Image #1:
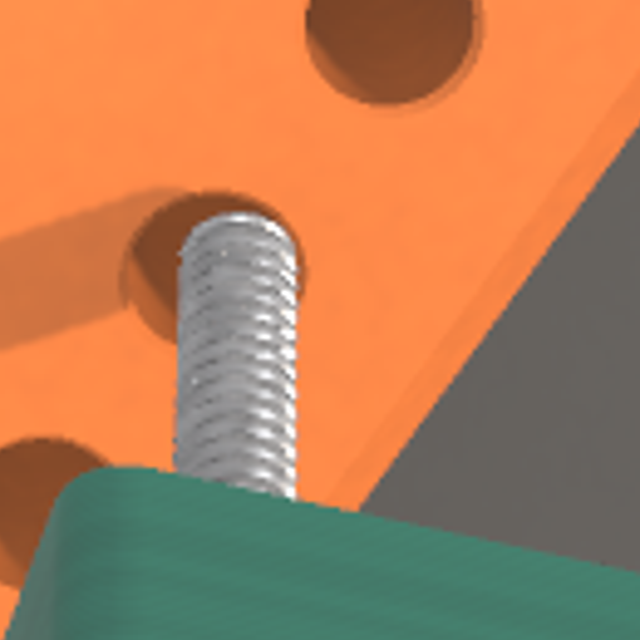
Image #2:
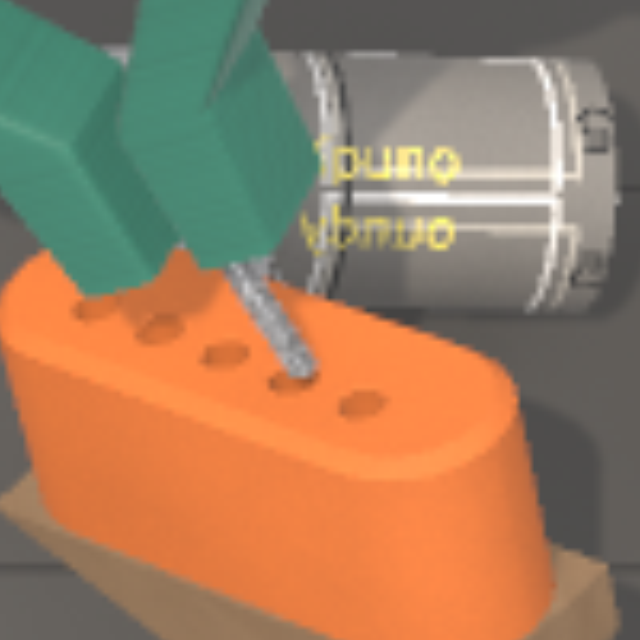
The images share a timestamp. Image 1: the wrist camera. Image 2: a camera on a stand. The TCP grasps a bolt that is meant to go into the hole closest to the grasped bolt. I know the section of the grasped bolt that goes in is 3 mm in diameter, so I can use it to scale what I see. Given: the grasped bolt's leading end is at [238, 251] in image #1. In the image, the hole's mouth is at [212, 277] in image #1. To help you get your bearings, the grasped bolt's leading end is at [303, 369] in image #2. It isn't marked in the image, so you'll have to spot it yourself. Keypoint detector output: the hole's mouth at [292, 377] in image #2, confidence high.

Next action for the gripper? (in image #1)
Tilt the bolt's rear end 9.2 degrees right and 17.8 degrees to the near side, pivoting on its leading end. Shift the bolt 0.8 mm left and 1.1 mm to the far side. Then guide it straight in.

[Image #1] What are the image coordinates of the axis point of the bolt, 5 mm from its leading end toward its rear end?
[236, 397]

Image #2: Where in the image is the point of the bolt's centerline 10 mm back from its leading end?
[250, 288]

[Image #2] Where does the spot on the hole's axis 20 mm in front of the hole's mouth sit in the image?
[253, 209]

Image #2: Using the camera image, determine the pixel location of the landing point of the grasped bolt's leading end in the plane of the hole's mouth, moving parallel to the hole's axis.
[305, 380]

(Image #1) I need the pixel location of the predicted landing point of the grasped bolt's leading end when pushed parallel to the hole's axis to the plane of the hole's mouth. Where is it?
[234, 231]

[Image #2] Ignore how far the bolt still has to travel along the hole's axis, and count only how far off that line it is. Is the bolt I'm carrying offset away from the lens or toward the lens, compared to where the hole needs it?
It's offset toward the lens.
